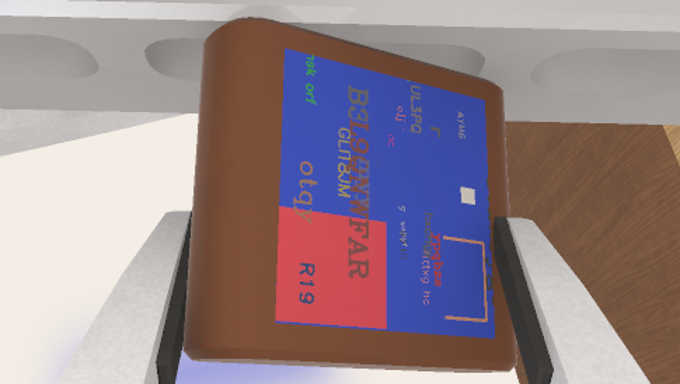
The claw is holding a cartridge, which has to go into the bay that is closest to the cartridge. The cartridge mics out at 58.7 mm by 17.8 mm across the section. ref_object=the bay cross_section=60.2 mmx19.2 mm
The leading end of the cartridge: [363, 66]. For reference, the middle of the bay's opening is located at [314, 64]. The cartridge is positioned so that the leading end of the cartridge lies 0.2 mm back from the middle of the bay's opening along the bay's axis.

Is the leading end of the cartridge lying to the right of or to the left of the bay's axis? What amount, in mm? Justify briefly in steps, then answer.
Leading end at [363, 66], bay at [314, 64]
Gap along the axis ≈ 0.2 mm
Pushed straight in, it lands at [363, 65]
Its miss has a component of 48.3 px right
Scale that way ≈ 5.57 px/mm
Offset = 48.3 / 5.57 = 8.7 mm
So: right, 8.7 mm

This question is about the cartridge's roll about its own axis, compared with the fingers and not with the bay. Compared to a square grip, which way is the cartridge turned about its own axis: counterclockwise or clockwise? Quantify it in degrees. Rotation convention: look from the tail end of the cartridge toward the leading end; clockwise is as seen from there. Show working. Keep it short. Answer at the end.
Across its leading end, its midline runs from [218, 28] to [482, 97]
Square in the fingers, that would run from [206, 63] to [518, 70]
So it's rolled about 30° clockwise
So: clockwise, 30°

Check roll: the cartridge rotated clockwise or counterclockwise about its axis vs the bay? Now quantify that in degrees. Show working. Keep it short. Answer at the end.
Across its leading end, its midline runs from [218, 28] to [482, 97]
Matched to the bay, that would run from [206, 63] to [518, 70]
So it's rolled about 30° clockwise
So: clockwise, 30°

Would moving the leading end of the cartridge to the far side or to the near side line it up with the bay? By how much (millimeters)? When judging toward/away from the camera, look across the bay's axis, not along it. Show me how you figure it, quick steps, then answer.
Leading end at [363, 66], bay at [314, 64]
Gap along the axis ≈ 0.2 mm
Pushed straight in, it lands at [363, 65]
Its miss has a component of 0.7 px to the far side
Scale that way ≈ 2.24 px/mm
Offset = 0.7 / 2.24 = 0.3 mm
So: near side, 0.3 mm
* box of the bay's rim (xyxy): [145, 38, 484, 87]
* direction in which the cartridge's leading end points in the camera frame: [0.02, -0.96, 0.29]
